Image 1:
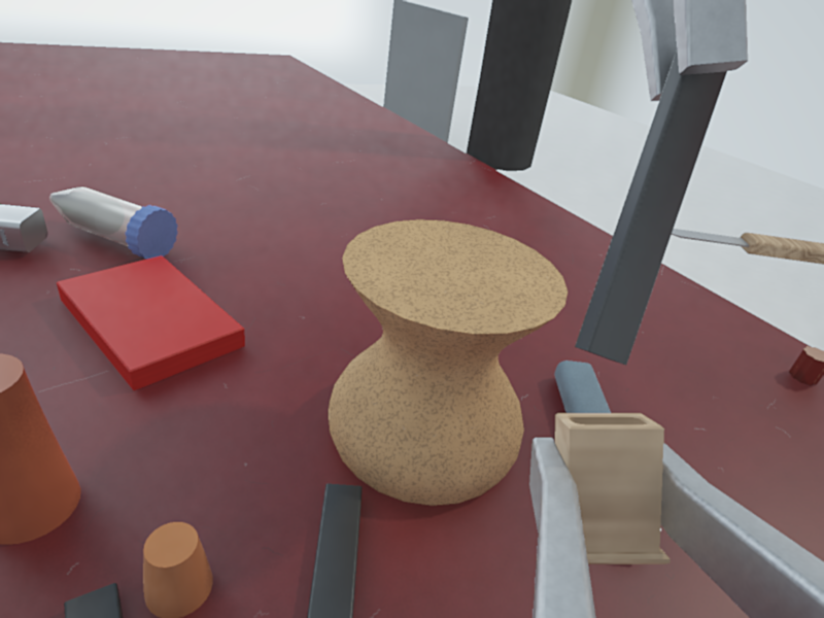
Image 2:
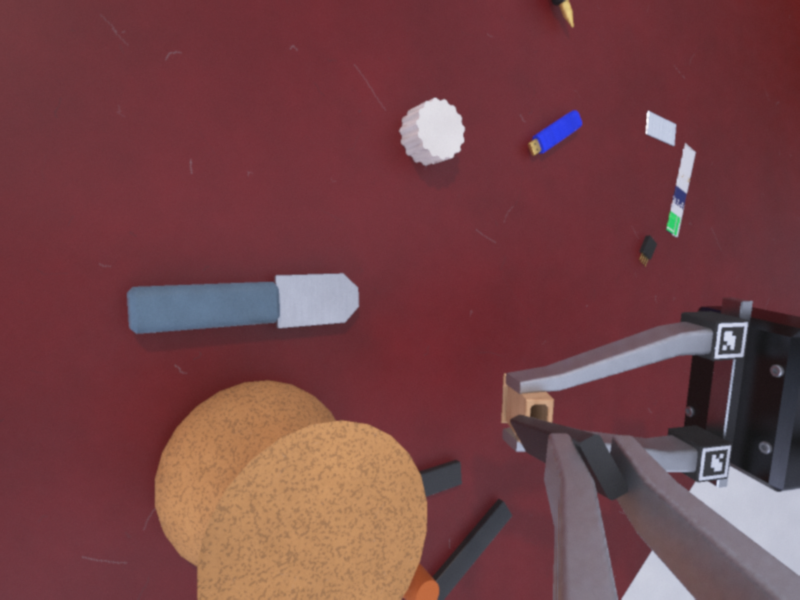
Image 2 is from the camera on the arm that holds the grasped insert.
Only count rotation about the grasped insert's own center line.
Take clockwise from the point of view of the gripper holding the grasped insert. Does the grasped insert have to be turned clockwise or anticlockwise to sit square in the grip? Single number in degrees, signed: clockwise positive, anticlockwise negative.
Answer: 28
